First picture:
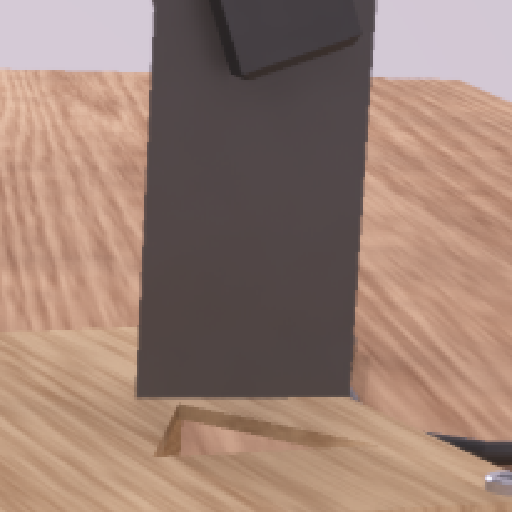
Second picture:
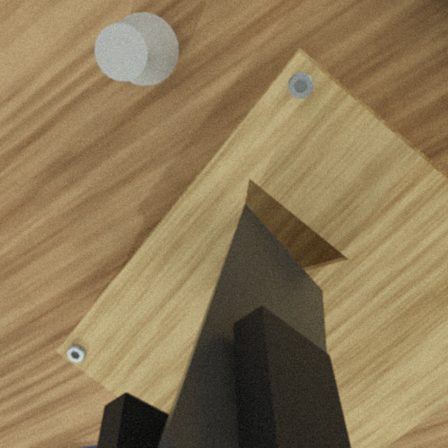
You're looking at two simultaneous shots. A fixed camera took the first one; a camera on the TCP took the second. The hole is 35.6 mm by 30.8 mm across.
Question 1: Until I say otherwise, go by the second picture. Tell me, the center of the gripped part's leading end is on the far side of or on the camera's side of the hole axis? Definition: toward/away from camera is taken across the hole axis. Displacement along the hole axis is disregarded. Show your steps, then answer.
The second picture: tip at (258, 266), hole at (275, 244)
The first picture: tip at (226, 384), hole at (235, 434)
Let g be the gap along the axis, d the offset away from the second picture's camera, and s the offset to the right in the second picture
s ≈ -3.6 mm
In the second picture it looks 6.5 mm out along the axis: 0.41 g + 0.91 d + 0.03 s = 6.5
In the first picture it looks 7.4 mm out along the axis: 0.97 g + 0.12 d - 0.19 s = 7.4
Solving: g = 6.4 mm, d = 4.4 mm
So: far side

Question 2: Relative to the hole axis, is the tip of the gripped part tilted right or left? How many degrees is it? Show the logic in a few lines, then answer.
Tip at (258, 266)
50 mm back along its center line: (233, 391)
If it were straight, that would be at (233, 391)
The difference has a component of 0.0 px left
At about 5.63 px/mm, that's 0.0 / 5.63 = 0.0 mm
Its rear end leans asin(0.0 / 50) = 0° that way
So: 0°

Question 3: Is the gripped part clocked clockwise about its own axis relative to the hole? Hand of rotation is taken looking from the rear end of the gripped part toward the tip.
yes
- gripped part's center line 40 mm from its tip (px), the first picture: (241, 115)
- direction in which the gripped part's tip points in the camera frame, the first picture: [-0.02, 0.98, 0.22]
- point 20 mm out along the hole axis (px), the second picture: (270, 278)
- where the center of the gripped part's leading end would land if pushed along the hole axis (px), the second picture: (259, 256)
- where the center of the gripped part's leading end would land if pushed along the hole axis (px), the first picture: (224, 425)
